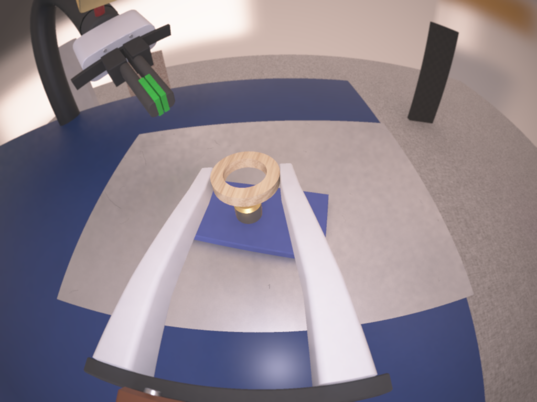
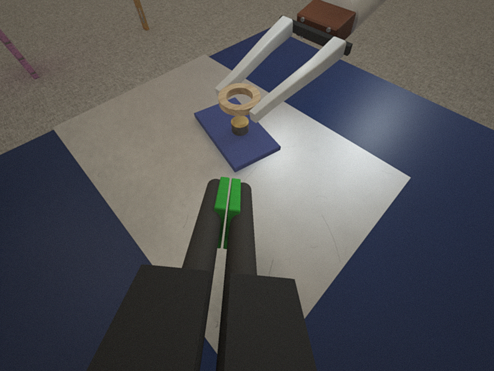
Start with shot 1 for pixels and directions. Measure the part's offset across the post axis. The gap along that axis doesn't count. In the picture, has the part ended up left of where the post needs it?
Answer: No
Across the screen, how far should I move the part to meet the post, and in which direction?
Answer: 1.3 mm to the left
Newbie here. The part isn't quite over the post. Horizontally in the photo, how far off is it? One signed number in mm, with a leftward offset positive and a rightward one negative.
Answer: -1.3 mm
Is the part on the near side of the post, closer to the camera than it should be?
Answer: Yes
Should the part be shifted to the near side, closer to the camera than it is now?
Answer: No
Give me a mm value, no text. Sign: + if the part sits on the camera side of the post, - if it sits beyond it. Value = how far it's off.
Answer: 2.6
